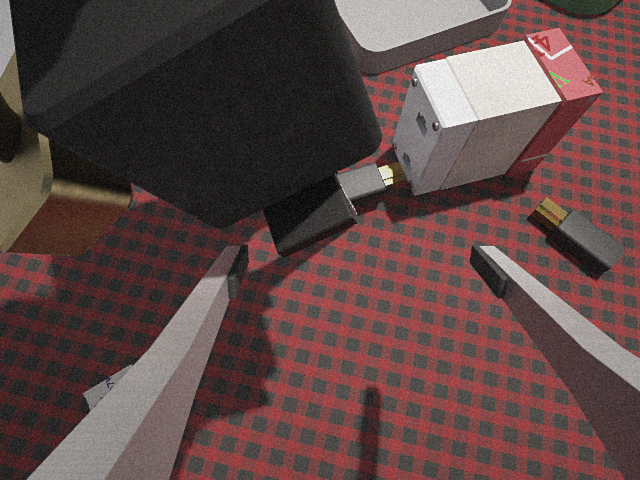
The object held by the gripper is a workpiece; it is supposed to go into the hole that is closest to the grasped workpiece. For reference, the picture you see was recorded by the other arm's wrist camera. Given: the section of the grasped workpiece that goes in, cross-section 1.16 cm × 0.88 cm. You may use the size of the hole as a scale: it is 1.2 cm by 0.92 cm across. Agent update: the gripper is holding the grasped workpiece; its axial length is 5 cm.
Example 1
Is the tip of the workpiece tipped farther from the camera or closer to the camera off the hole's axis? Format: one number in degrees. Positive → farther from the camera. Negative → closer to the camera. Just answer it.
+2
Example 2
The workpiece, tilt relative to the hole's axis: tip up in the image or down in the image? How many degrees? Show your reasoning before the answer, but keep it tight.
Tip at x=402, y=172
30 mm back along its center line: x=355, y=187
If it were straight, that would be at x=354, y=184
The difference has a component of 2.8 px down in the image
At about 1.74 px/mm, that's 2.8 / 1.74 = 1.6 mm
Its rear end leans asin(1.6 / 30) = 3° that way, so its tip points up in the image
Final answer: 3° up
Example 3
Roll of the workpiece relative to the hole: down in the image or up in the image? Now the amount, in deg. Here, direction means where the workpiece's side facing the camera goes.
7° down
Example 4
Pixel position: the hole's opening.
x=407, y=162
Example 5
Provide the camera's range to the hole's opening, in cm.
26.7 cm
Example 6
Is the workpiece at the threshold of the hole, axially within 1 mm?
No
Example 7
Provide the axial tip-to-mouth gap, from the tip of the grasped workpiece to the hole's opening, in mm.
4.7
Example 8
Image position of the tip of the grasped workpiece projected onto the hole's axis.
x=399, y=164
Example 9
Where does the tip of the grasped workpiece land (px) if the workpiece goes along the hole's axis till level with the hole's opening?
x=410, y=170
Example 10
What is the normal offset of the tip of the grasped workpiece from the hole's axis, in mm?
5.2
